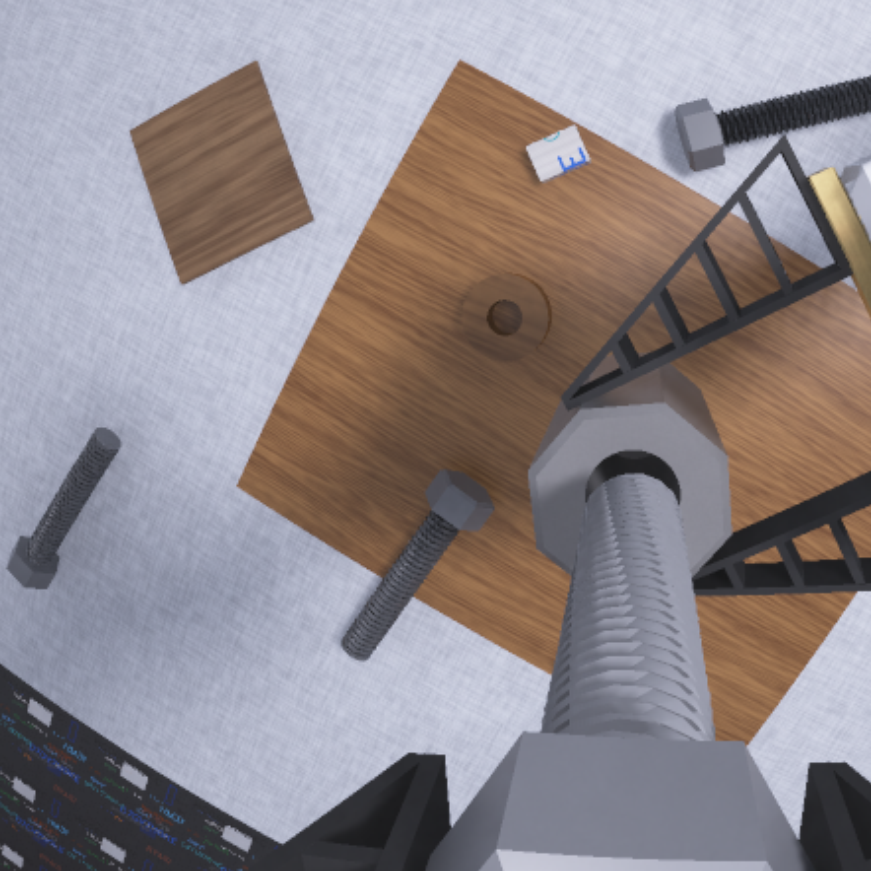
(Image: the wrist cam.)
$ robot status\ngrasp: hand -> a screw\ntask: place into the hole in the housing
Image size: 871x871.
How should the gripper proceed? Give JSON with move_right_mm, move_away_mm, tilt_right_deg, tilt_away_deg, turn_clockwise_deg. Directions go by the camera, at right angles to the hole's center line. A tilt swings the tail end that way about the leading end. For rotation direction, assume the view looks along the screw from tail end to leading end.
{"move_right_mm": 0.0, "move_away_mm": 0.0, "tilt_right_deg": 0, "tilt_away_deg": 0, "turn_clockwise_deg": 0}

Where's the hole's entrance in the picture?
(632, 496)

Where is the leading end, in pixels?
(632, 519)

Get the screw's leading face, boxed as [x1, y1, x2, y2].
[587, 476, 677, 562]

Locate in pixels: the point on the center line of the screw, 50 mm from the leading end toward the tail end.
(630, 624)

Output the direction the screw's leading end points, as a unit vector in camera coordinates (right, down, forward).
[0.03, -0.17, 0.99]

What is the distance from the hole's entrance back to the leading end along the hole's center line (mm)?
16.6 mm

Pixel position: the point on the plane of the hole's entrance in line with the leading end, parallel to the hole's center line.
(632, 496)

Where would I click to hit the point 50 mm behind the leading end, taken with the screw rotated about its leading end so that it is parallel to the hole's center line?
(630, 624)
